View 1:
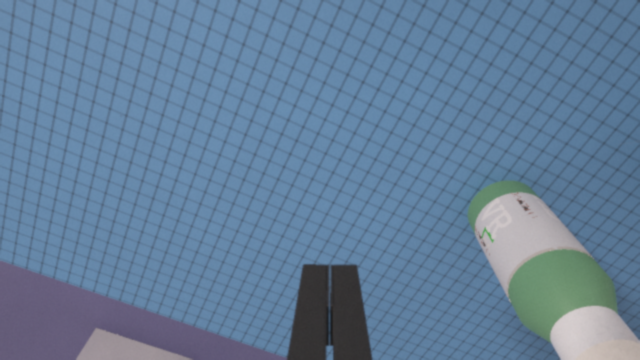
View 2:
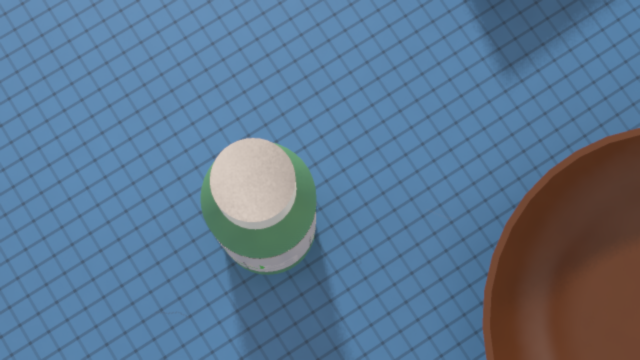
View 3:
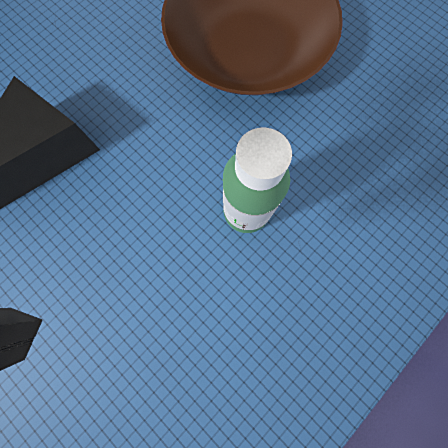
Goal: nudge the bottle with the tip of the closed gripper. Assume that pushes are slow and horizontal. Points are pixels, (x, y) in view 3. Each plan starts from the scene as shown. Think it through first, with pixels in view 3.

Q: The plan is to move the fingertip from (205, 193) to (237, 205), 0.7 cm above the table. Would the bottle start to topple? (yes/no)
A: Center of mass: (252, 192)
The push is 0.7 cm up, and the edge of the base is 2.1 cm past the center of mass.
Tipping takes table friction over about 3.0, and most tables have less.
Answer: no

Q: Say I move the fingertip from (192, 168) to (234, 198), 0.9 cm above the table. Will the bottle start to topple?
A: Center of mass: (252, 192)
The push is 0.9 cm up, and the edge of the base is 2.1 cm past the center of mass.
Tipping takes table friction over about 2.3, and most tables have less.
Answer: No.
